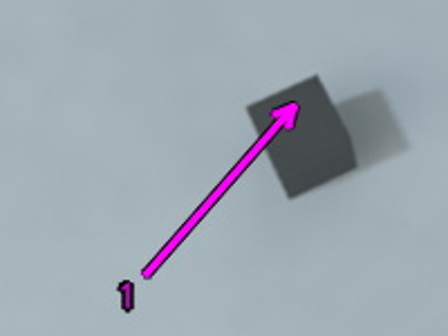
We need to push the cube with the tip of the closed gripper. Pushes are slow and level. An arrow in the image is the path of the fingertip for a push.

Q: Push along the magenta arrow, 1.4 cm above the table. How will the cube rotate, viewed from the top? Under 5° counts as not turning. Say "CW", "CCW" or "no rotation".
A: CW
